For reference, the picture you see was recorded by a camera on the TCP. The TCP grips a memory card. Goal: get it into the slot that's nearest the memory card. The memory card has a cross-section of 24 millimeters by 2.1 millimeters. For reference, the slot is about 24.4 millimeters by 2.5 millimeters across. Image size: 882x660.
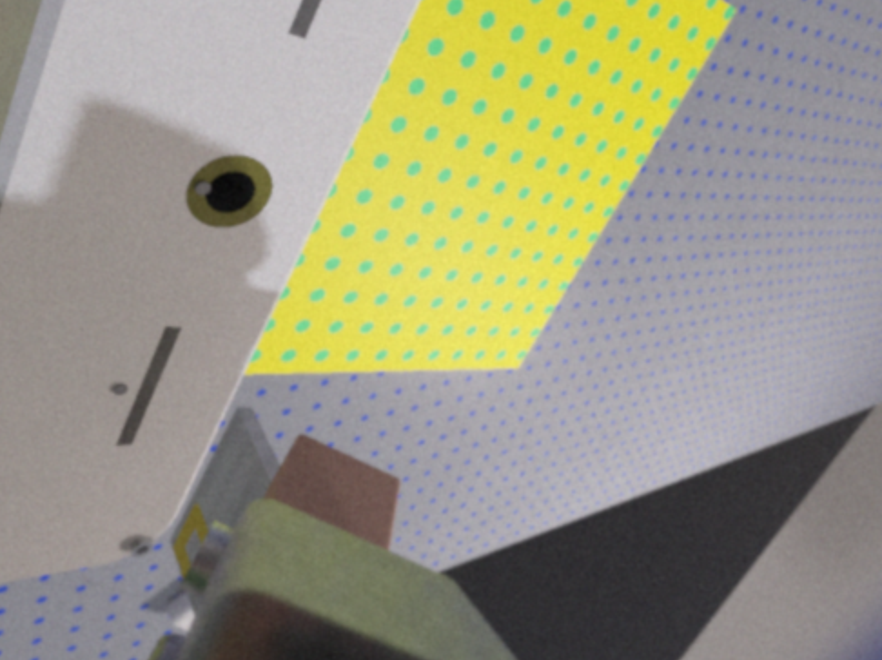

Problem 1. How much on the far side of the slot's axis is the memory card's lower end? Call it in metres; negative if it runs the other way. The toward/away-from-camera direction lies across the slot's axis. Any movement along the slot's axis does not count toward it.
-0.005

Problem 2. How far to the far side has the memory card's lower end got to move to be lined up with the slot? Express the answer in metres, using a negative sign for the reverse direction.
+0.005

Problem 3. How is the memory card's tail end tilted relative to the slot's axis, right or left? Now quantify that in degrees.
0 deg

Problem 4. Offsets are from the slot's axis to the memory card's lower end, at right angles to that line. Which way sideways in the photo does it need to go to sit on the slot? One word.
left

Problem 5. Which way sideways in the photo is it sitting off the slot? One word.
right

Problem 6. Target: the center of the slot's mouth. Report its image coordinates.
(147, 388)

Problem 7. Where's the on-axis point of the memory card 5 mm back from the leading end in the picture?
(220, 503)

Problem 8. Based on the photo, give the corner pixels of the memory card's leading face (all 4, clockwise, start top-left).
(236, 406), (251, 406), (184, 537), (169, 539)

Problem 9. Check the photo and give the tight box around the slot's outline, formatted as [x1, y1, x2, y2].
[115, 326, 182, 446]

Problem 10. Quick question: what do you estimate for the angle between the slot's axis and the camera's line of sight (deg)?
47

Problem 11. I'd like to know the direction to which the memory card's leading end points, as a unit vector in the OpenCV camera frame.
[-0.55, -0.54, 0.63]

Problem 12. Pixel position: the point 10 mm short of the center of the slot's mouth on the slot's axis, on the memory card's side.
(164, 434)

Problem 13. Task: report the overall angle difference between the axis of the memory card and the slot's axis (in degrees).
1
